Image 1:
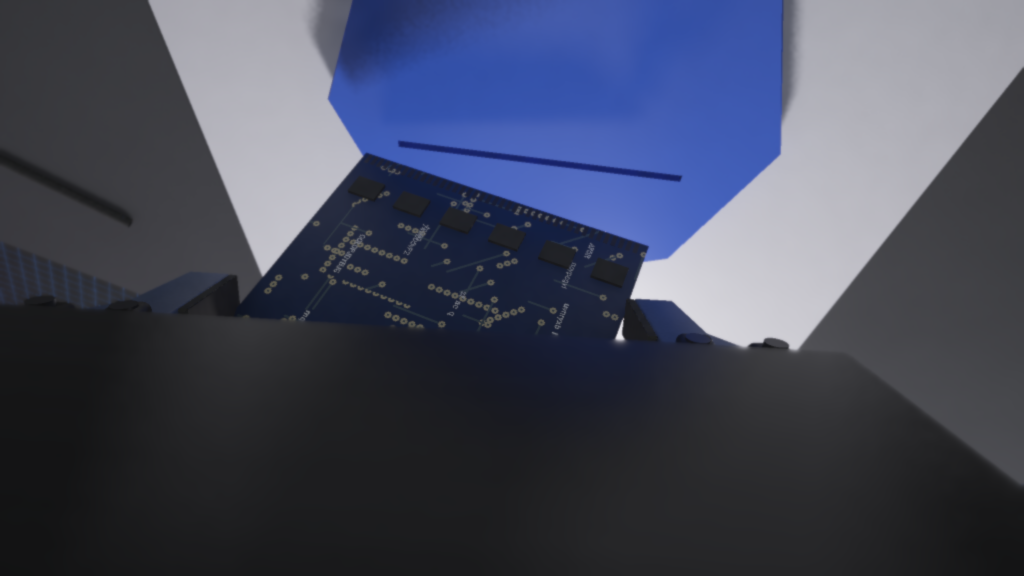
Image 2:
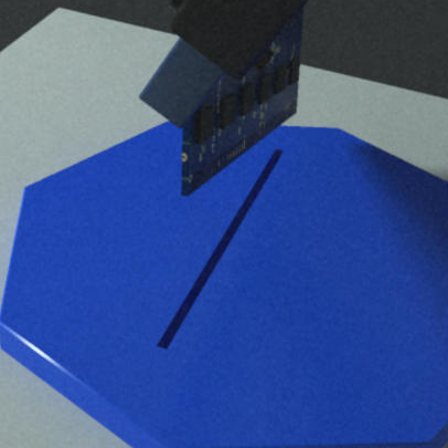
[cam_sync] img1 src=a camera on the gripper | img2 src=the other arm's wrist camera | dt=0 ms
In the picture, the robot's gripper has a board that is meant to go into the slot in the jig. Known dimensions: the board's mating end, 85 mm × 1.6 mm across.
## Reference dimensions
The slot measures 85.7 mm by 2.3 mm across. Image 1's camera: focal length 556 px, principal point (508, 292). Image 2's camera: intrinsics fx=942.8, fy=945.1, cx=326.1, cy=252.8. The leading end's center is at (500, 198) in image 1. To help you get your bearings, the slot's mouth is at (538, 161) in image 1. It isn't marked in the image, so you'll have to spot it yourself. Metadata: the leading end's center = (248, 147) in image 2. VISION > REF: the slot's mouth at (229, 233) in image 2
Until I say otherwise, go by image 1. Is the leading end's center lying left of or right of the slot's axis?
Left

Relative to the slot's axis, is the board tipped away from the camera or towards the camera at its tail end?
Away

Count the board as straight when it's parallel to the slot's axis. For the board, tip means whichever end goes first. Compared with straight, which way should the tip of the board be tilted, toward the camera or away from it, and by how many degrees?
Away from the camera, 8°

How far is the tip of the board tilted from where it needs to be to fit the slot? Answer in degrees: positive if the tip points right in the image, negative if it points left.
+15°

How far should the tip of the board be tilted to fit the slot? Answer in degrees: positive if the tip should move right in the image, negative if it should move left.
-15°
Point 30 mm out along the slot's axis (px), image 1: (528, 228)
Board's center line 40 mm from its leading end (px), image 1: (434, 310)
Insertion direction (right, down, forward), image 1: [0.12, -0.75, 0.65]
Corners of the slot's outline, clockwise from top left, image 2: (274, 150), (282, 152), (169, 344), (158, 342)
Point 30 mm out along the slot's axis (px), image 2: (238, 126)
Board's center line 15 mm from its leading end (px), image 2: (251, 84)
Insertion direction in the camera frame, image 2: [-0.13, 0.79, 0.60]
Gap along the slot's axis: 19.6 mm
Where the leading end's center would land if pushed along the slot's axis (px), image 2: (242, 214)
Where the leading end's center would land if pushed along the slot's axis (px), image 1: (508, 156)

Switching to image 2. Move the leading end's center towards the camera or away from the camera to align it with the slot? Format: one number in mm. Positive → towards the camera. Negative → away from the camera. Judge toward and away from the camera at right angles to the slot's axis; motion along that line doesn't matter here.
8.6

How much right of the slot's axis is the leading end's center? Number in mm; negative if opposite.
2.8

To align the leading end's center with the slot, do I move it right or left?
Left
